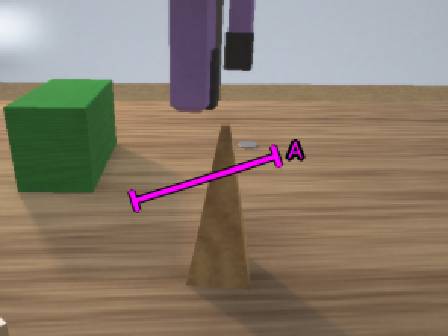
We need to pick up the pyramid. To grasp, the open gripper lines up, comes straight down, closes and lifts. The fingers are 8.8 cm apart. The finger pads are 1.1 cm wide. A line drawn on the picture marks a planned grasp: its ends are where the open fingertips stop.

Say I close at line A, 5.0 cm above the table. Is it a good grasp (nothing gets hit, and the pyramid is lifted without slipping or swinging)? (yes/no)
yes
